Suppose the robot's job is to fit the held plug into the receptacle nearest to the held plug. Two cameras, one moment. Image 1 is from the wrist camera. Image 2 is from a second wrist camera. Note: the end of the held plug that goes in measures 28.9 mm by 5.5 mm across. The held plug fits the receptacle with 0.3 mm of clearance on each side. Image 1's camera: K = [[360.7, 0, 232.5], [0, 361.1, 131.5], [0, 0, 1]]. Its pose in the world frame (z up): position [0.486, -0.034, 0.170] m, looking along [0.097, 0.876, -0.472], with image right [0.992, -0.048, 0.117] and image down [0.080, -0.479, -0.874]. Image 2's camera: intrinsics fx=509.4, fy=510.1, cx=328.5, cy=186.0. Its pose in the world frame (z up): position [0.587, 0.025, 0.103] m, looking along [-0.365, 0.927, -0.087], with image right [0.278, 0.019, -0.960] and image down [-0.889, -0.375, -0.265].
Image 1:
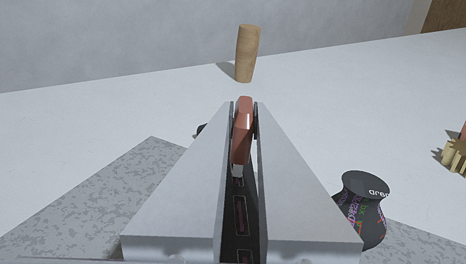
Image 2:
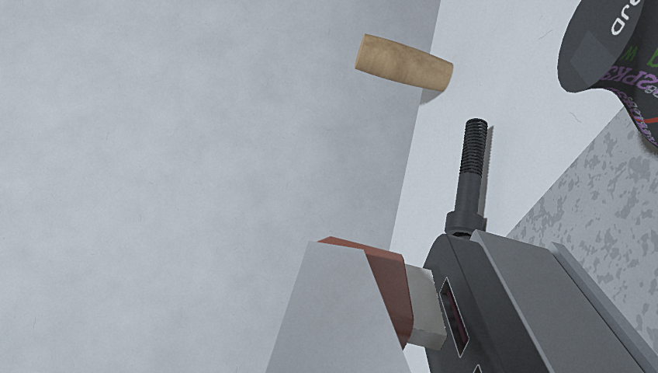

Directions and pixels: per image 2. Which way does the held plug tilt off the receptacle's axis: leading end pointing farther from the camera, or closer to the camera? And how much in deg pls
0°
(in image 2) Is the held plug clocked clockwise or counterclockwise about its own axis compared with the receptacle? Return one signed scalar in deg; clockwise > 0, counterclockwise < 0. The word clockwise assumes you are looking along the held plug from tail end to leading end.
5
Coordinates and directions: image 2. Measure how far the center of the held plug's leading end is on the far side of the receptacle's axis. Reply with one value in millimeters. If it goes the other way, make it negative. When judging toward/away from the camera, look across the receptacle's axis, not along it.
0.8
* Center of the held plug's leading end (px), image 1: (237, 163)
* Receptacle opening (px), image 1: (236, 170)
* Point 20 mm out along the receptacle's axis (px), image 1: (240, 142)
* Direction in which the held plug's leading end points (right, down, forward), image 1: [-0.11, 0.87, 0.48]
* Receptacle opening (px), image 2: (452, 313)
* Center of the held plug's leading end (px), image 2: (435, 307)
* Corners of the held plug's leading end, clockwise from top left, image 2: (431, 270), (448, 336), (440, 351), (425, 283)
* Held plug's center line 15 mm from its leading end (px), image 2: (385, 295)
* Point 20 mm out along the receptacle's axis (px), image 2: (386, 296)
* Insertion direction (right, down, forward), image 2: [0.96, 0.26, 0.09]
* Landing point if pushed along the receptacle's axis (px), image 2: (452, 311)
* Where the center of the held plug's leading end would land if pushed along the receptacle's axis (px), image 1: (236, 170)
